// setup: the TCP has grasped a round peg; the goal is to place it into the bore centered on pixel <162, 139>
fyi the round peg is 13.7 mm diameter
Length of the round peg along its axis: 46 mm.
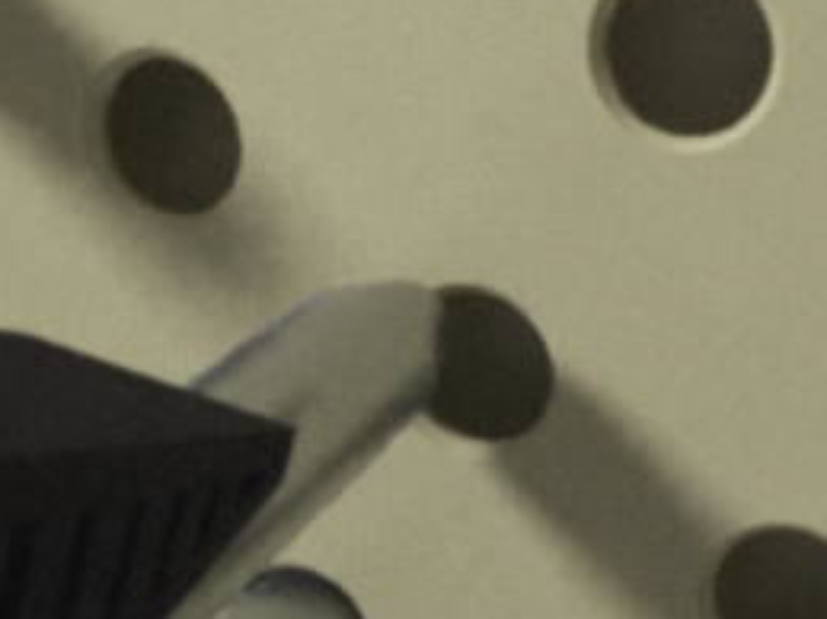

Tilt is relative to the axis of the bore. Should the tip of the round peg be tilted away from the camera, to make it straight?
Yes
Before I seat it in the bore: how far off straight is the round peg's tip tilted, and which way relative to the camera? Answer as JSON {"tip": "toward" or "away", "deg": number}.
{"tip": "toward", "deg": 4}
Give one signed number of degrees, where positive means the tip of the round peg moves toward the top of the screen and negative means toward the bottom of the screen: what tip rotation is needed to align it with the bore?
-8
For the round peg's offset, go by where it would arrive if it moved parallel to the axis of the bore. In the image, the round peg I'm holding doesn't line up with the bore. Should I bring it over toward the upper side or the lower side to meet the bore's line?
upper
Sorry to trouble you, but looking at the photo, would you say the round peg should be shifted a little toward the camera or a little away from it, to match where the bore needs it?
away
